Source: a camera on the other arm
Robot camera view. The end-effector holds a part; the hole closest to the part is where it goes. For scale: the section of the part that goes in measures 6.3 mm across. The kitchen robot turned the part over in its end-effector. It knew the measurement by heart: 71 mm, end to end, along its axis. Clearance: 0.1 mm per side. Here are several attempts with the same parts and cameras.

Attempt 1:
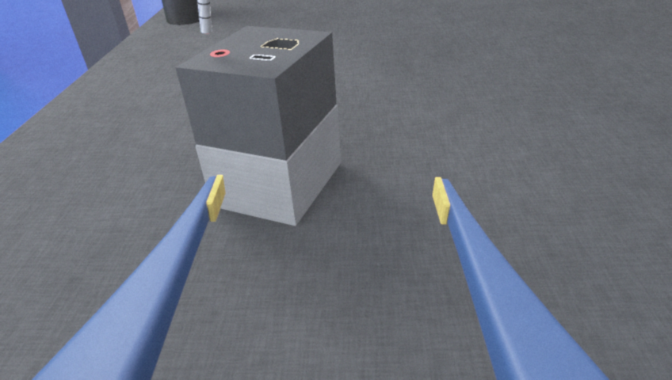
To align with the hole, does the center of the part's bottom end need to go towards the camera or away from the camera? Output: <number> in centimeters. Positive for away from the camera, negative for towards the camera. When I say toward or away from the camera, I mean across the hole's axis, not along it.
-0.24

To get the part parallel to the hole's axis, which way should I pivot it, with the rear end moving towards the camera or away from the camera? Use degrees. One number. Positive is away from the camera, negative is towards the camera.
+8

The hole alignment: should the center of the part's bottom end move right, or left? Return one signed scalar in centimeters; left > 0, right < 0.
-0.49

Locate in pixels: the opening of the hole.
(220, 53)

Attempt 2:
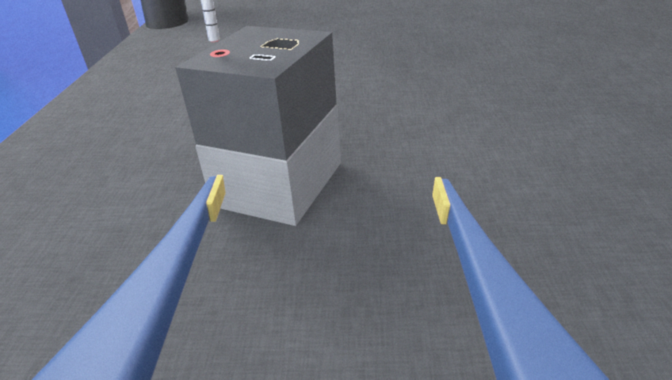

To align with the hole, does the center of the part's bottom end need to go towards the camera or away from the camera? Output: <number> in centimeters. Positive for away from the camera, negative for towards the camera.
+0.17

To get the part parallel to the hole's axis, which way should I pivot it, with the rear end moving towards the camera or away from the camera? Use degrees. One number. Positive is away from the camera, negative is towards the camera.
-2

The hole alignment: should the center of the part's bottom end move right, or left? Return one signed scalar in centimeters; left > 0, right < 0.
-0.16

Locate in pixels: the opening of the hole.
(220, 53)
